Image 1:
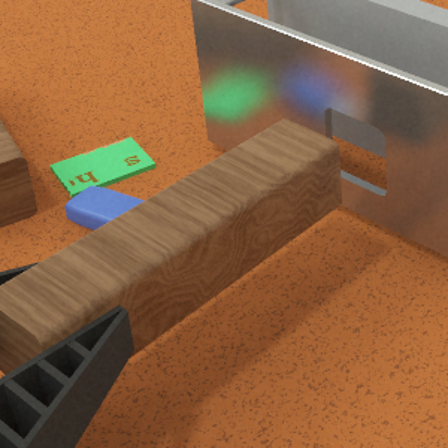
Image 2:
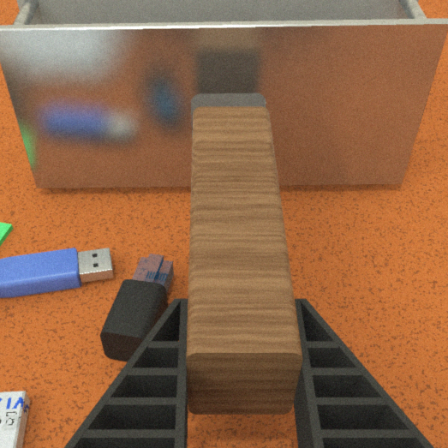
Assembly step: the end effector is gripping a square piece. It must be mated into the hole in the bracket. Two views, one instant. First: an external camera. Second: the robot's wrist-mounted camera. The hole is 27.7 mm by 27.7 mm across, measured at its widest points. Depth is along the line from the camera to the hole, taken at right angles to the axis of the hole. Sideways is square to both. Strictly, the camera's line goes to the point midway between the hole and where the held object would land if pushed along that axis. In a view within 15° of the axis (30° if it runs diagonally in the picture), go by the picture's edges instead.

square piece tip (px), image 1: [311, 162]
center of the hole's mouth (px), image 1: [355, 151]
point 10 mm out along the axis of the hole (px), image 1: [335, 165]
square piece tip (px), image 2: [230, 141]
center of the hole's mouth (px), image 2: [227, 128]
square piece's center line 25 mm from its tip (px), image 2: [232, 184]
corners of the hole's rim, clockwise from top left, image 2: [190, 94], [266, 92], [261, 159], [192, 159]
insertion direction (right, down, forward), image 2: [0.00, -0.77, 0.64]
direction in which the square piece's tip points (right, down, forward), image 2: [0.00, -0.77, 0.64]
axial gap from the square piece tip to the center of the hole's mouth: 21.0 mm
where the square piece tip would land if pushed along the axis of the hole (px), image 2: [228, 109]
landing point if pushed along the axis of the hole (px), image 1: [354, 133]

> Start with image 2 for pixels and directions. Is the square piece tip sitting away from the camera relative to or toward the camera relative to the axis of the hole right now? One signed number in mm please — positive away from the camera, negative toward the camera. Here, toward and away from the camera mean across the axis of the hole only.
-7.5

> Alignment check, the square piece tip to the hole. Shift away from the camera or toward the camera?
away

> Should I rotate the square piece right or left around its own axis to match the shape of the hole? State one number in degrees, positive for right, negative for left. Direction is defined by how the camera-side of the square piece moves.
-1

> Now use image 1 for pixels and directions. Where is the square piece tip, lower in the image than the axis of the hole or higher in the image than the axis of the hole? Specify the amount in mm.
5.3 mm higher

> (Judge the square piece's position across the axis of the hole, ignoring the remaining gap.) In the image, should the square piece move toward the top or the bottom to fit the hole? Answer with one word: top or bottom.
bottom
